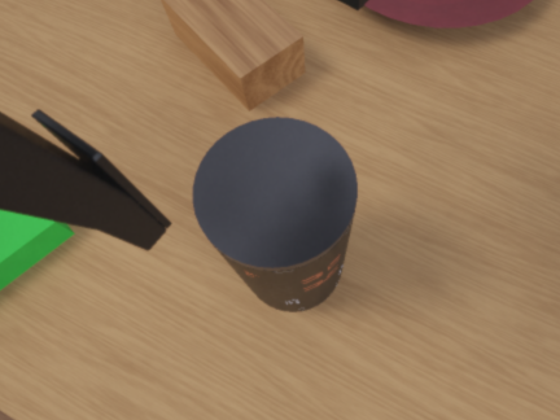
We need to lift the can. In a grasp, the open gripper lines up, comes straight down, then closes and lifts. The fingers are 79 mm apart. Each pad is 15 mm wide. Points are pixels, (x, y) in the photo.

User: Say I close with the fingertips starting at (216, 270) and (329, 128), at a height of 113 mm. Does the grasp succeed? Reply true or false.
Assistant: true
